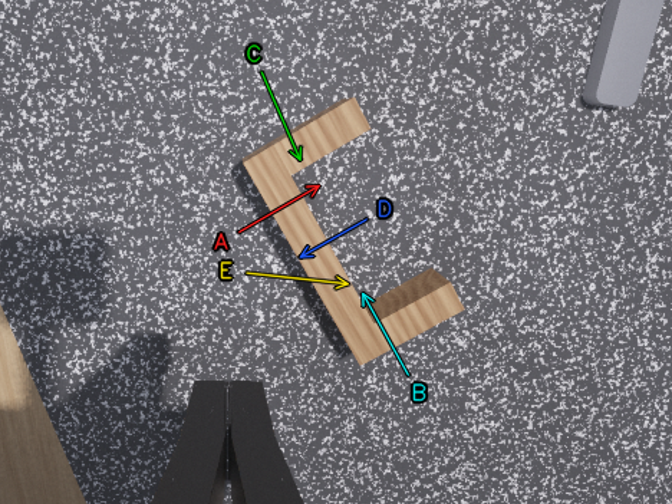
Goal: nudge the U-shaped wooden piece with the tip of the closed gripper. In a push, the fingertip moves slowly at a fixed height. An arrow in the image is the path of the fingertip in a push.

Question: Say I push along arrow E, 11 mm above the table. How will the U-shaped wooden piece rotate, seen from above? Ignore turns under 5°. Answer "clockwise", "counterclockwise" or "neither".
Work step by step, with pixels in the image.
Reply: The push goes from (246, 272) to (347, 283).
In the image, it goes mostly right.
The center of mass is at (336, 241).
The push's line passes below the center of mass.
Pushing right, below the center of mass, turns it counterclockwise.
Answer: counterclockwise
